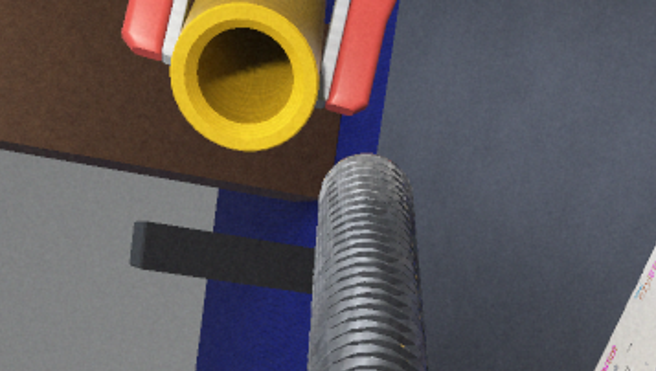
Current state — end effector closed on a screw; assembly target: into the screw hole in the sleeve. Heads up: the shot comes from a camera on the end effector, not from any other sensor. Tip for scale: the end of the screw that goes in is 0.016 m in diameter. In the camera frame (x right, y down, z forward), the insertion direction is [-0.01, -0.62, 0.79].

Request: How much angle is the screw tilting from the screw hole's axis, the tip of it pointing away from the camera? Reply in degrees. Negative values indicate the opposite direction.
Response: 0.0

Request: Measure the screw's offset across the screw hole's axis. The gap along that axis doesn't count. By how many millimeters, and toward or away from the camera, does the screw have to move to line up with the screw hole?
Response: 9.4 mm toward the camera.

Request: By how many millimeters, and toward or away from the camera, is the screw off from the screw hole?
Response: 9.4 mm away from the camera.

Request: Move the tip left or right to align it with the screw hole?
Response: Left

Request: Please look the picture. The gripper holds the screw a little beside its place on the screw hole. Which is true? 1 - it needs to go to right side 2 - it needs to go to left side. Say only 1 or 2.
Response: 2

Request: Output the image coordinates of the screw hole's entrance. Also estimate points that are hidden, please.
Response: (244, 81)

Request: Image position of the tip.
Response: (365, 195)

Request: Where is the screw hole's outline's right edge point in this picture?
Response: (292, 87)

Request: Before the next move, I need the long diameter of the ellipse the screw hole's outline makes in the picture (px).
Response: 101 px

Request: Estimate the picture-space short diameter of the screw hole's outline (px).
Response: 93 px

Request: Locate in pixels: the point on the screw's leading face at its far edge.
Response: (360, 233)

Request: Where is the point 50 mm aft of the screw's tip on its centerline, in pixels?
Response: (367, 358)

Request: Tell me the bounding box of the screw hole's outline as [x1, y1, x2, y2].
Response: [195, 31, 292, 128]

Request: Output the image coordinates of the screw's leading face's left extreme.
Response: (323, 189)

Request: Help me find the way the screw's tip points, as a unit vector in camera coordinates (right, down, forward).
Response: [-0.01, -0.62, 0.79]

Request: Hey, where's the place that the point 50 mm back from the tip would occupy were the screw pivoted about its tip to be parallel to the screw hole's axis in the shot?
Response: (367, 358)

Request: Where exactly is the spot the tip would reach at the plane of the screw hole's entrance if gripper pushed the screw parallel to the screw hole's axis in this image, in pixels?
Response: (365, 148)

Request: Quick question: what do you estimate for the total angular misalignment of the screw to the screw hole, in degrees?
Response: 0.0 deg
